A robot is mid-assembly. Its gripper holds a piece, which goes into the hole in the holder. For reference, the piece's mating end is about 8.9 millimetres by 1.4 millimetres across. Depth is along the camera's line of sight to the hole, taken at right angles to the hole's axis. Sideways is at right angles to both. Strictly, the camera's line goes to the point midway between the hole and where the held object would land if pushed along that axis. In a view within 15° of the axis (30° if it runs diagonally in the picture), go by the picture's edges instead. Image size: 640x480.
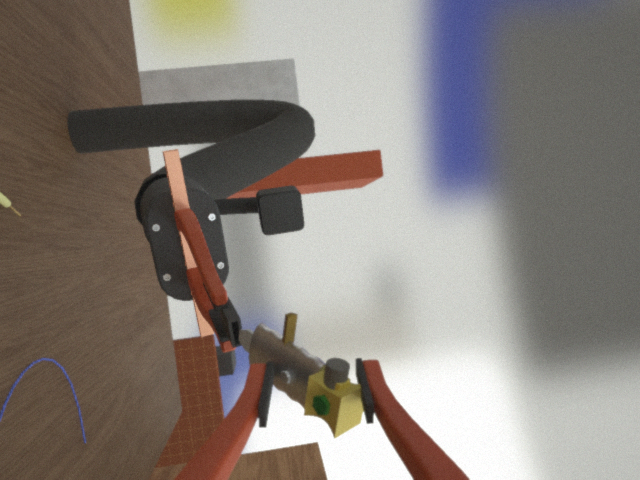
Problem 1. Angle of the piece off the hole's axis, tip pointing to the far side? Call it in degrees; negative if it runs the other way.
-15
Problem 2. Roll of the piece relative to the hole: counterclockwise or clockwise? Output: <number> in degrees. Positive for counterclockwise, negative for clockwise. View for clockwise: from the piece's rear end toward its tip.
-13
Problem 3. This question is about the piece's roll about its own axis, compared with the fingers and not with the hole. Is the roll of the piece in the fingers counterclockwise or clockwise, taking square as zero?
clockwise
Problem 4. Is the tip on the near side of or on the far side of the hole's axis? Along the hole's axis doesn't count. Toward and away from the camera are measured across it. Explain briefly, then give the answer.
Tip at [239, 334], hole at [236, 332]
Gap along the axis ≈ 4.8 mm
Pushed straight in, it lands at [237, 329]
Its miss has a component of 2.3 px to the near side
Scale that way ≈ 2.2 px/mm
Offset = 2.3 / 2.2 = 1.0 mm
Final answer: near side
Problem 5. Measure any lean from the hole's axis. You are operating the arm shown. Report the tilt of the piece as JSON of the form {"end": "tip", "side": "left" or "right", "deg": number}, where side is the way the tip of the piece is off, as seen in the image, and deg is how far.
{"end": "tip", "side": "left", "deg": 20}
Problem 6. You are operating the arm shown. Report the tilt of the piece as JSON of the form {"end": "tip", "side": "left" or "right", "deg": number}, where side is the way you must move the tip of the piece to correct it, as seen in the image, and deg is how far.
{"end": "tip", "side": "right", "deg": 20}
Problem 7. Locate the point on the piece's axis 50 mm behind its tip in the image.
[331, 397]
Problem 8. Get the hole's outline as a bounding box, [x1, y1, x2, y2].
[231, 320, 241, 344]
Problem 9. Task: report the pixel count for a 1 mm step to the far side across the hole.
2.2
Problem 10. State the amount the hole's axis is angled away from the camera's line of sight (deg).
28°
